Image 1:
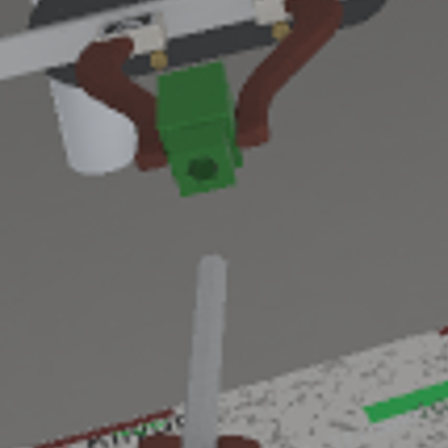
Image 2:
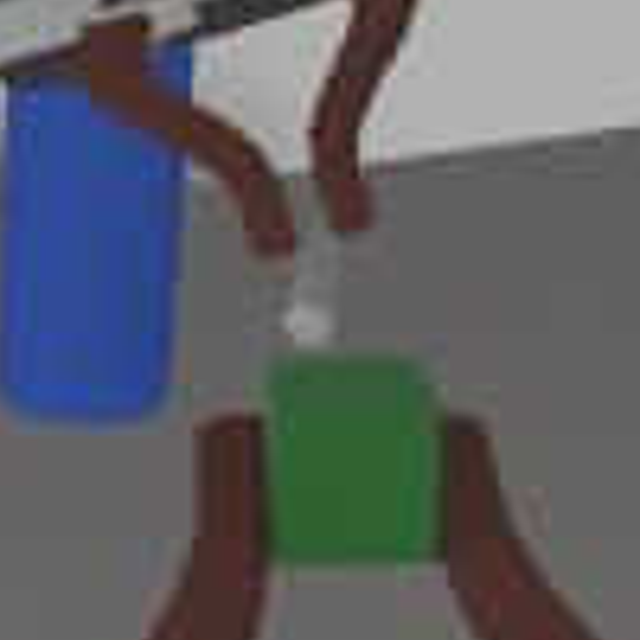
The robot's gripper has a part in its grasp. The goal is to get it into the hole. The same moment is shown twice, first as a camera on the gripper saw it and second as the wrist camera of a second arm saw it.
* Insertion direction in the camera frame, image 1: [0.02, -0.56, 0.83]
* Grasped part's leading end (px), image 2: (309, 327)
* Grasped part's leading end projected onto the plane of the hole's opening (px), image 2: (327, 395)
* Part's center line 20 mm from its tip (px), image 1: (205, 349)
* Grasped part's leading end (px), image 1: (212, 264)
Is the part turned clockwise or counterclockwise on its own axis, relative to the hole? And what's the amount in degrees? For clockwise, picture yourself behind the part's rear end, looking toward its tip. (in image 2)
Unclear from this view: probably between 2.0° clockwise and 27.0° counterclockwise. I'd look again from closer, or from another side.
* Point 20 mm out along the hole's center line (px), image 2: (320, 355)
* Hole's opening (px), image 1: (202, 170)
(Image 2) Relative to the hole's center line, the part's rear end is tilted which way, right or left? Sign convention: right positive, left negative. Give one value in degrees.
5.2
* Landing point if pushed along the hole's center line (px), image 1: (204, 165)
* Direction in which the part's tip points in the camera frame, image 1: [0.11, -0.58, 0.81]
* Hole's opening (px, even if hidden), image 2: (334, 405)
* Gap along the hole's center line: 28 mm
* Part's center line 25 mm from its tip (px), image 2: (316, 280)
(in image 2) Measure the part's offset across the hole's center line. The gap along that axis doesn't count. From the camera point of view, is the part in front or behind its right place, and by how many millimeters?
In front, 1 mm
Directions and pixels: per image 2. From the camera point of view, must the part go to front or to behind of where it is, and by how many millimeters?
To behind, 1 mm
